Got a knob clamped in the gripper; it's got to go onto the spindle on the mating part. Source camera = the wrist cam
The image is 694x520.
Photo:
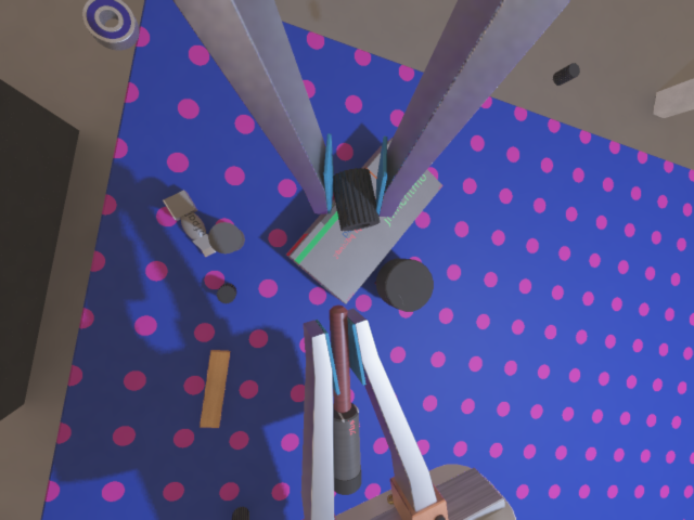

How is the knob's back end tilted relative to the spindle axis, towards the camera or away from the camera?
Away
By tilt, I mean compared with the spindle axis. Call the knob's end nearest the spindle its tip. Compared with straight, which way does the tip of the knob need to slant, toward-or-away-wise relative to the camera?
Away from the camera
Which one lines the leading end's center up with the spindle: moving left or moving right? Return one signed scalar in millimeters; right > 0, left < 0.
-9.6
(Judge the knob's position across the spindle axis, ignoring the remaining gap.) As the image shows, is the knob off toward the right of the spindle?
Yes
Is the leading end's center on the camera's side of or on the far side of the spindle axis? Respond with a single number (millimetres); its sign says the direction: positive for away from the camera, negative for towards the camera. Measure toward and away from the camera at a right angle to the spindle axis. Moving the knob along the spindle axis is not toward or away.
-2.6
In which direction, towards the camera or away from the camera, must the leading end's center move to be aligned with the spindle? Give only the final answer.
Away
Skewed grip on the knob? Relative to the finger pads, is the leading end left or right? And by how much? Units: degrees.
14° right
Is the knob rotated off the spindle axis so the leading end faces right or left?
Right
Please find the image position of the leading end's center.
(360, 226)
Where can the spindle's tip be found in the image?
(337, 306)
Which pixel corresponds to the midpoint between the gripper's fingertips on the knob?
(354, 197)
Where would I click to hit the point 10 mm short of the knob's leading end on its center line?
(355, 199)
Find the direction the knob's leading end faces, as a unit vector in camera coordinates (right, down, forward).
[0.19, 0.98, -0.08]
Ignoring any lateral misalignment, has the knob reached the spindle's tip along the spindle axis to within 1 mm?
No
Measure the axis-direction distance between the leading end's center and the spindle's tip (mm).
31.2
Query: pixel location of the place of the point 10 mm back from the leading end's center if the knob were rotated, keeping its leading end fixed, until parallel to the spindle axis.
(359, 198)
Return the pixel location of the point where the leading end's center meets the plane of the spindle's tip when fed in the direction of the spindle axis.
(362, 308)
